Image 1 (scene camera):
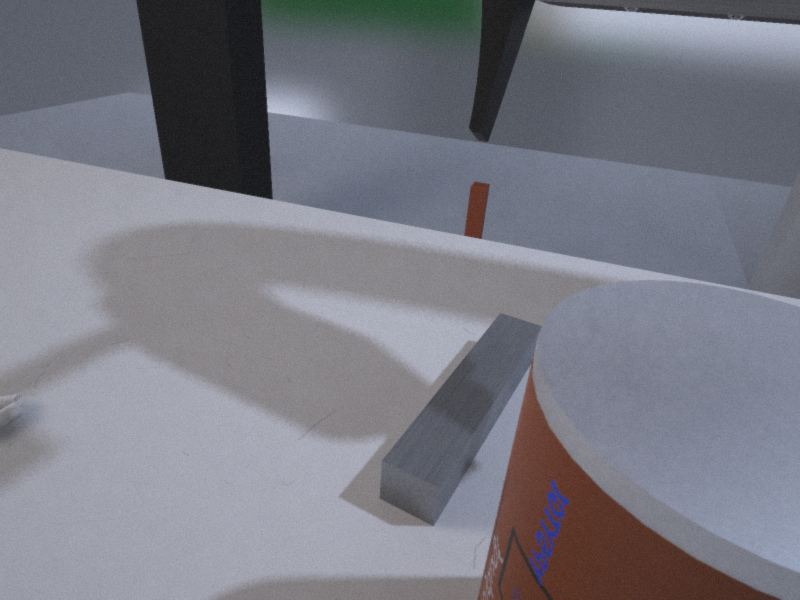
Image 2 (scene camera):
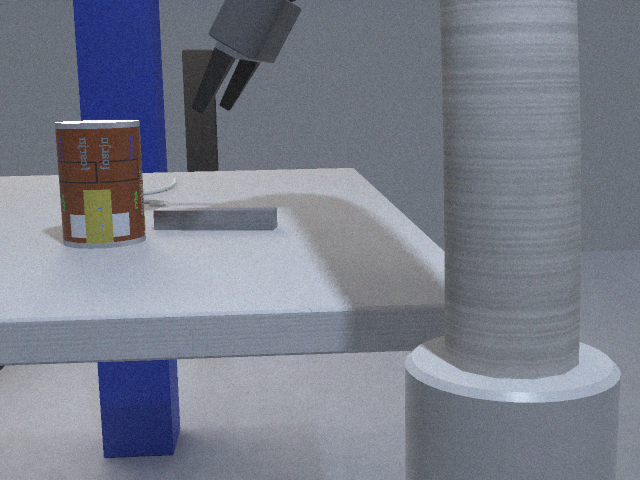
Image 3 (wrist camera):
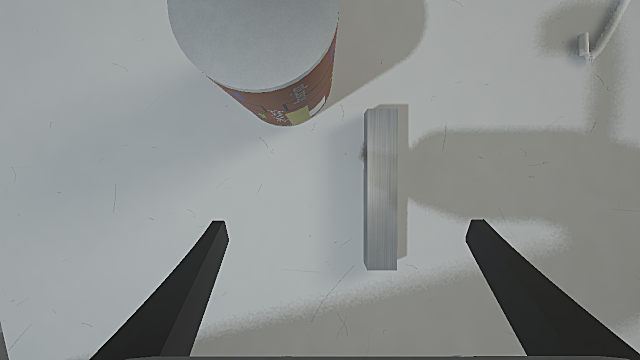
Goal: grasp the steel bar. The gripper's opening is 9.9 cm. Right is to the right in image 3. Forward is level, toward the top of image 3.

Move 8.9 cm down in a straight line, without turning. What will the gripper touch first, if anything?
Nothing
